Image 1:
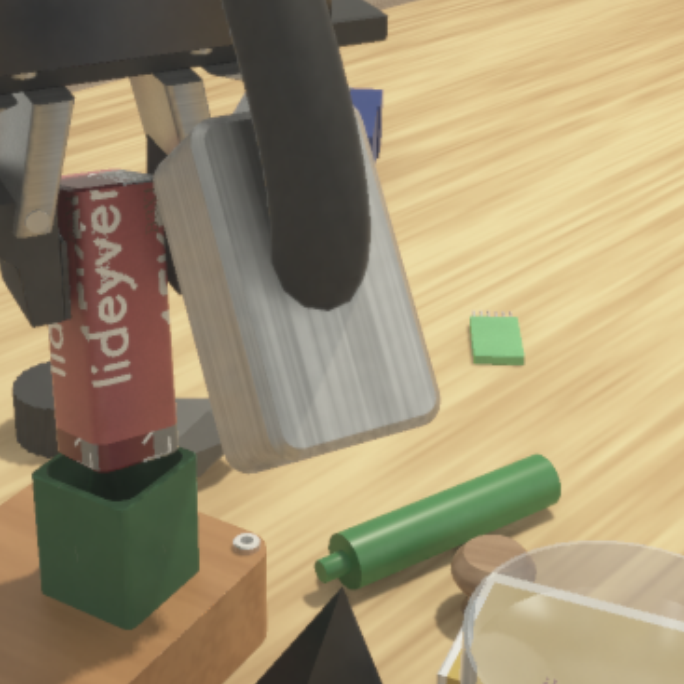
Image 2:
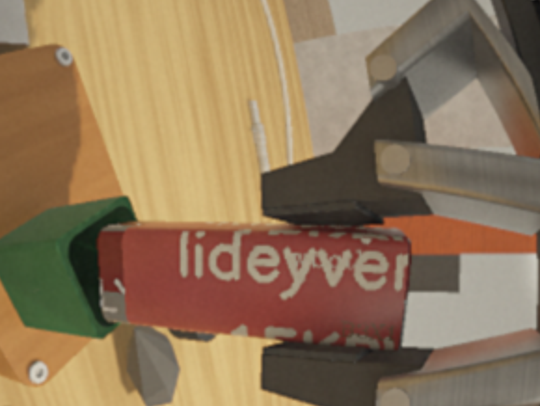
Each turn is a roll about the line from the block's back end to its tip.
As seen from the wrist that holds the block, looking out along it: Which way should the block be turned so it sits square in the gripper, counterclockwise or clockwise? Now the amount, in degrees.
12° clockwise

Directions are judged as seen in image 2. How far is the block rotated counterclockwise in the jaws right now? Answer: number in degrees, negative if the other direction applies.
12
